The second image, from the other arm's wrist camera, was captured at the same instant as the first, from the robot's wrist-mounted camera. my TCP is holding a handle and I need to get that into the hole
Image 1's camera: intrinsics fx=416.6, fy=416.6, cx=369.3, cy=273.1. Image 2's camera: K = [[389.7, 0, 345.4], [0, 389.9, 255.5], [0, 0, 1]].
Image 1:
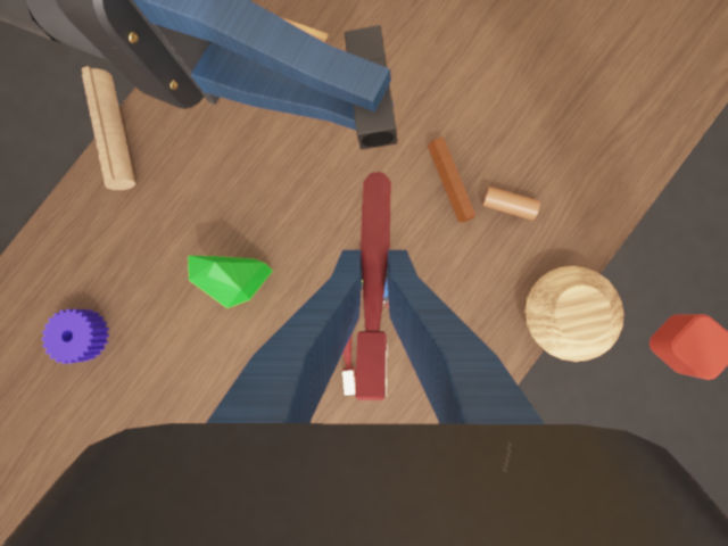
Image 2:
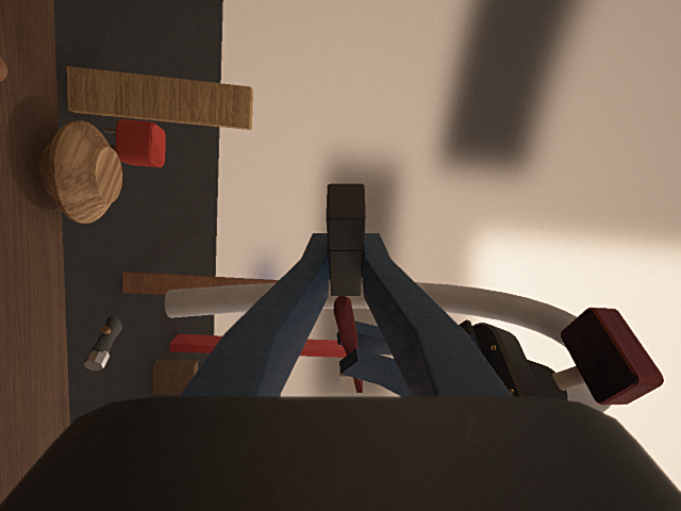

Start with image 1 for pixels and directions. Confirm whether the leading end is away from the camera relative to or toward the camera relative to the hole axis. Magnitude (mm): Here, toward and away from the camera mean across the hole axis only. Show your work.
Image 1: leading end at (377, 175), hole at (377, 139)
Image 2: leading end at (341, 301), hole at (345, 280)
Let g be the gap along the axis, d the offset away from image 1's camera, and s the offset to the right in image 1
s ≈ -2.4 mm
In image 1 it looks 15.3 mm out along the axis: 0.86 g + 0.52 d = 15.3
In image 2 it looks -2.4 mm across the axis (right is positive): -1.0 d - 0.02 s = -2.4
Solving: g = 16.3 mm, d = 2.4 mm
=> 2.4 mm away

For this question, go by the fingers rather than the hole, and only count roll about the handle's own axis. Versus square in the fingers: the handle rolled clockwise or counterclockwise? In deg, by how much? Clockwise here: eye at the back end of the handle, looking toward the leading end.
9° counterclockwise

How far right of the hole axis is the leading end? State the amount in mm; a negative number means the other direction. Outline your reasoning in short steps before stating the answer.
Leading end at (377, 175), hole at (377, 139)
Gap along the axis ≈ 16.4 mm
Pushed straight in, it lands at (373, 143)
Its miss has a component of 5.2 px left
Scale that way ≈ 2.18 px/mm
Offset = 5.2 / 2.18 = 2.4 mm
=> -2.4

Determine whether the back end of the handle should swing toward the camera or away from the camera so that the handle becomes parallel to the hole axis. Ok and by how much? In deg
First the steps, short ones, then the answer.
If it were straight, the handle would be seen about 63° from end-on
It's seen about 57° from end-on
Its back end leans 63 - 57 = 6° toward the camera, so its leading end points away from the camera
=> 6° away

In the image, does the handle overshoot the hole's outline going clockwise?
No.

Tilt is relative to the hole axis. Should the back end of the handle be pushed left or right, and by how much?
Right, 8°

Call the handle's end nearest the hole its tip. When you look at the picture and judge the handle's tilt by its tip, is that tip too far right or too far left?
The tip is too far right.
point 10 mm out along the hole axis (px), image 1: (380, 159)
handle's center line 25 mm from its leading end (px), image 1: (375, 225)
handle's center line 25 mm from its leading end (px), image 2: (347, 328)
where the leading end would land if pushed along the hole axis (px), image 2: (340, 284)
